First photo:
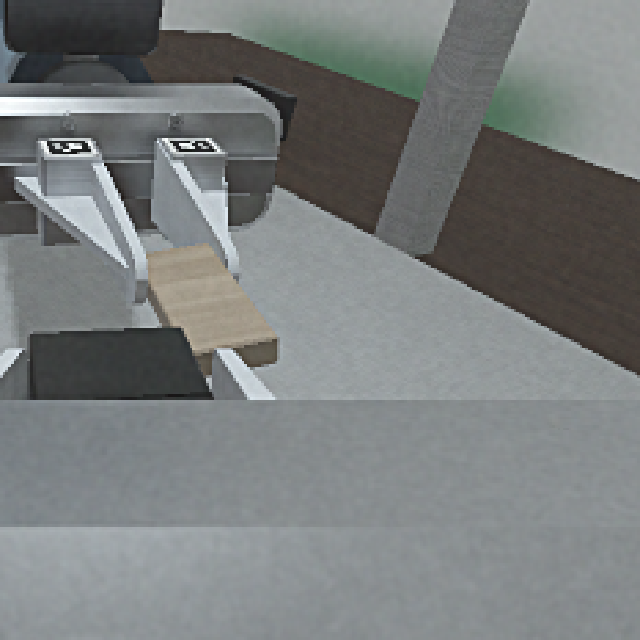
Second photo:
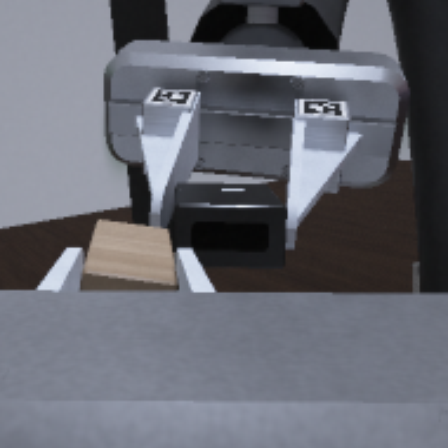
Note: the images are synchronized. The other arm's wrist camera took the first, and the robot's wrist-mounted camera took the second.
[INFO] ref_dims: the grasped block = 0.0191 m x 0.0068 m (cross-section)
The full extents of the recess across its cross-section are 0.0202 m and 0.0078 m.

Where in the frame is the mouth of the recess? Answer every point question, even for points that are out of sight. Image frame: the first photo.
(105, 366)
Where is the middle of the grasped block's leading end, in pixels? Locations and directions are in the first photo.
(234, 359)
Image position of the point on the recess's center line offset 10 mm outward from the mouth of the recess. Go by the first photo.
(98, 339)
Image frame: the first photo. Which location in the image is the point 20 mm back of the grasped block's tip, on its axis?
(203, 309)
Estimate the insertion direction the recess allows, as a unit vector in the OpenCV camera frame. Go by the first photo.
[0.17, 0.46, -0.87]
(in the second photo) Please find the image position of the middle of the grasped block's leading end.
(131, 236)
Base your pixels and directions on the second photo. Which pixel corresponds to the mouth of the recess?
(230, 236)
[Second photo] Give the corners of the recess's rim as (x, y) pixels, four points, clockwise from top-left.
(191, 221), (269, 223), (268, 252), (191, 250)
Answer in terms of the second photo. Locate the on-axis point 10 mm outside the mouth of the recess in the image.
(233, 247)
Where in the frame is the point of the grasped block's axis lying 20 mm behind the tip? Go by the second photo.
(130, 257)
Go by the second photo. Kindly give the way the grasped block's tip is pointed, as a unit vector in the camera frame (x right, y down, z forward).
[-0.01, -0.17, 0.99]
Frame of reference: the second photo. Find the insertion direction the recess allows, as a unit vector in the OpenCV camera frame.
[0.05, -0.17, 0.98]
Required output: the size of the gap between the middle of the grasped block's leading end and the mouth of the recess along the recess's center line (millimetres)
1
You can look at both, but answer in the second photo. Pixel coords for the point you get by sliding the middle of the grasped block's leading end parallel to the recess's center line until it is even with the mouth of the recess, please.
(131, 235)
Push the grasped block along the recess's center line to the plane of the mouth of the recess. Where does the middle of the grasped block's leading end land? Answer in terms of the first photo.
(235, 361)
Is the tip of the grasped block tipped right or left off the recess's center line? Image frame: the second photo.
Left
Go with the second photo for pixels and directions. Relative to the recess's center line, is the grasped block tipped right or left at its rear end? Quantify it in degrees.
3 degrees right
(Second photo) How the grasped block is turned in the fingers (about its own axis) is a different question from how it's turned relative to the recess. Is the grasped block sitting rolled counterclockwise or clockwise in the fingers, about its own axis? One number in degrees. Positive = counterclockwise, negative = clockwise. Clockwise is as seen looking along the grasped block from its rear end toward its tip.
-7
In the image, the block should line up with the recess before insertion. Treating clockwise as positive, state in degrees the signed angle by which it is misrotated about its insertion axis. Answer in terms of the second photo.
+7°
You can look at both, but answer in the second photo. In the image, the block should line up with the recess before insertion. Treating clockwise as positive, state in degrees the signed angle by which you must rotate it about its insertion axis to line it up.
-7°
